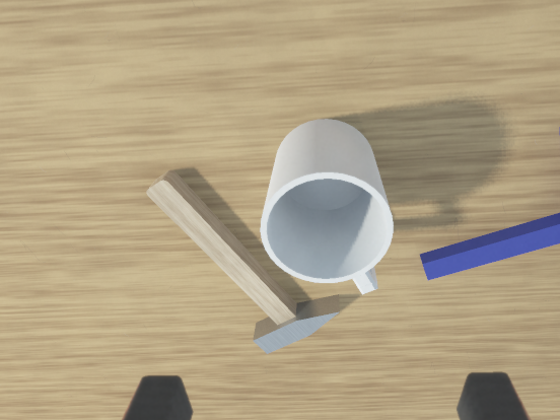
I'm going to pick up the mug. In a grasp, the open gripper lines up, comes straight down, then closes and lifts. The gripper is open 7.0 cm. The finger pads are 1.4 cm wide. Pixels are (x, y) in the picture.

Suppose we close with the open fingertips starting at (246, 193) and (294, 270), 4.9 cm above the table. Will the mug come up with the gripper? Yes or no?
No
